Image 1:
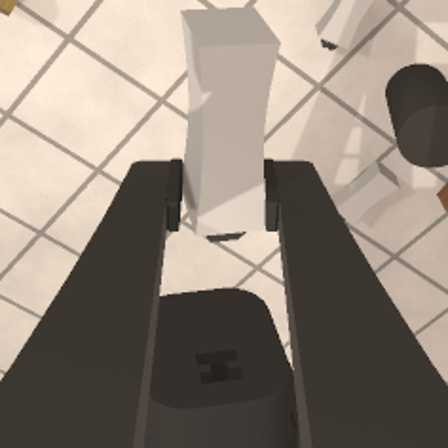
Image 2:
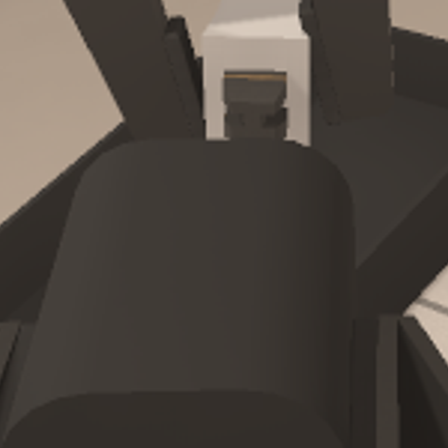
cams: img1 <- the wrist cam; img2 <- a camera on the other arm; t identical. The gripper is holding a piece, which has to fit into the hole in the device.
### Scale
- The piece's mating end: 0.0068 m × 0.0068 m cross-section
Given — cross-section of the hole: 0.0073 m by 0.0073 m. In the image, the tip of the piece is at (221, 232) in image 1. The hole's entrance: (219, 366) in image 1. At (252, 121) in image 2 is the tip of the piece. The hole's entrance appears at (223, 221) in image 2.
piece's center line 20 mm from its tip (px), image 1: (224, 125)
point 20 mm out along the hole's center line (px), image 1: (218, 270)
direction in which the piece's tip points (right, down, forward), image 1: [-0.03, 0.90, 0.43]
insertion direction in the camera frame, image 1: [0.00, 0.91, 0.40]
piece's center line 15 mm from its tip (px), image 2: (263, 54)
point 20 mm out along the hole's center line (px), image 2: (238, 120)
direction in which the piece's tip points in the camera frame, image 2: [0.03, 0.54, -0.84]
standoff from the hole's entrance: 25.3 mm
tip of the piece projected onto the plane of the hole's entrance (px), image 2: (236, 248)
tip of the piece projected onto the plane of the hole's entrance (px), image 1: (221, 353)
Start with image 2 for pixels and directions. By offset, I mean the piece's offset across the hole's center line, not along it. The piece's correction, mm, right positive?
-1.5 mm
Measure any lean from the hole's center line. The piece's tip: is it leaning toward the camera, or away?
away
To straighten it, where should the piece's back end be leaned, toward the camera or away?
It should be leaned away from the camera.
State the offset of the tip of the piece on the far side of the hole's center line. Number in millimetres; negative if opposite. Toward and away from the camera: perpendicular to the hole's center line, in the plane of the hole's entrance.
2.8
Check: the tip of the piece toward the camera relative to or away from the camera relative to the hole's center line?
away
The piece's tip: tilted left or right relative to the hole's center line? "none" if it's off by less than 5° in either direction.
none
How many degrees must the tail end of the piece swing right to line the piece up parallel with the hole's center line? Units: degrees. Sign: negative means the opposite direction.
-1
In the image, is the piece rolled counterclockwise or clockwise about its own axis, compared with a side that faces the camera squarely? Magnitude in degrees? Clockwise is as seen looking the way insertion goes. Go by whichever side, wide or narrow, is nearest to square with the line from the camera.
9° clockwise
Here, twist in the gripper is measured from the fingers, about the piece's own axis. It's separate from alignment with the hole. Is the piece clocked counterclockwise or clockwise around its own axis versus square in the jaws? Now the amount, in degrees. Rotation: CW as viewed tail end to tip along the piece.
12° counterclockwise
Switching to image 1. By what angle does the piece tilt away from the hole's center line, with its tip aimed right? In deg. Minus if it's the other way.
-2
